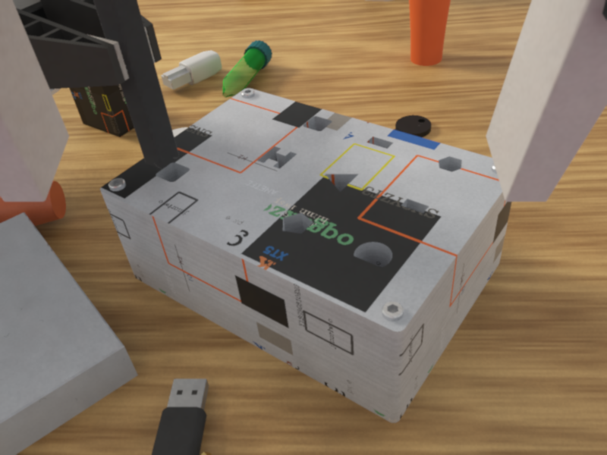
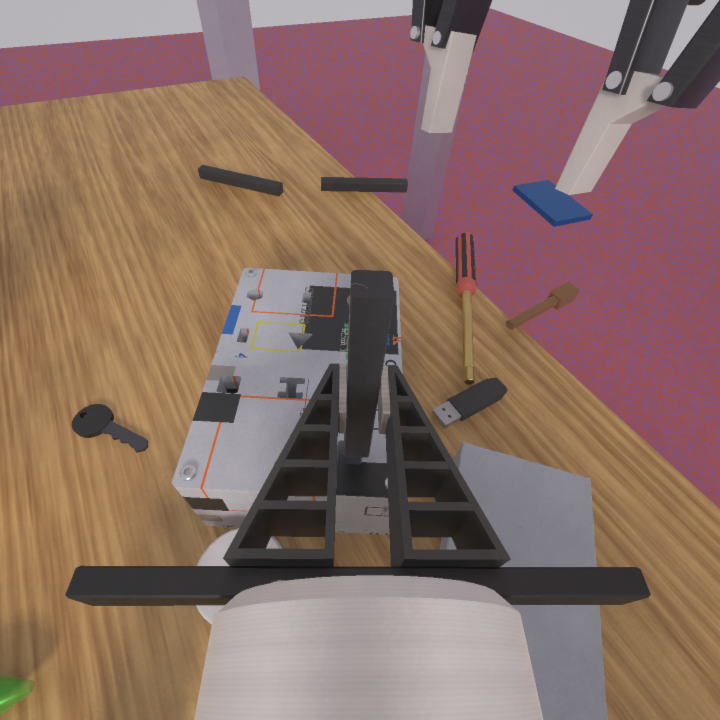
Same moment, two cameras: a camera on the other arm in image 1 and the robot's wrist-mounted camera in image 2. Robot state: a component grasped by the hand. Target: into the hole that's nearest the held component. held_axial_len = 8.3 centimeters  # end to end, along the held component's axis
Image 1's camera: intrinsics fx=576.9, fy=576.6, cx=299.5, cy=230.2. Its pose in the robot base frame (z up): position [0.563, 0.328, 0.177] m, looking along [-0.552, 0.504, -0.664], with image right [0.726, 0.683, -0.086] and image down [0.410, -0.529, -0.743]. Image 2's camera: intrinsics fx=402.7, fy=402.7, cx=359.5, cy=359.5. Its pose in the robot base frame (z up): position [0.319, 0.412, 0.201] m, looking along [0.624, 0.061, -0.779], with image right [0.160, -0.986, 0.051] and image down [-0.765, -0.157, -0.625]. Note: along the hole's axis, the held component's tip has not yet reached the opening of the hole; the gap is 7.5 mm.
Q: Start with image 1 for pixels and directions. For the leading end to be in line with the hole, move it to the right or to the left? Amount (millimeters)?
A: 2 mm right

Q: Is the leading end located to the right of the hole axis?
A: no

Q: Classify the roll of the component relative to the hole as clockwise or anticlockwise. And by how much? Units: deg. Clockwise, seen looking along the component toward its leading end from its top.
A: 2° anticlockwise
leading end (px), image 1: [162, 158]
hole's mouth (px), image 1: [172, 172]
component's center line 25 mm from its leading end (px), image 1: [145, 100]
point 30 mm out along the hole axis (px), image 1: [153, 104]
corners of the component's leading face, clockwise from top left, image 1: [143, 162], [161, 149], [180, 155], [162, 169]
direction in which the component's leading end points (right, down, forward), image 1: [0.09, 0.74, 0.66]
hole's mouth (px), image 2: [349, 452]
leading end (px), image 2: [356, 445]
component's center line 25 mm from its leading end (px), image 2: [359, 412]
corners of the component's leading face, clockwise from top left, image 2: [344, 434], [368, 434], [369, 457], [343, 457]
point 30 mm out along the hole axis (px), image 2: [352, 414]
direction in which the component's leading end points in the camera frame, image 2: [-0.05, 0.62, 0.78]
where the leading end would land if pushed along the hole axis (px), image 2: [355, 454]
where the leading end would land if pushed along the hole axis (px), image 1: [167, 174]
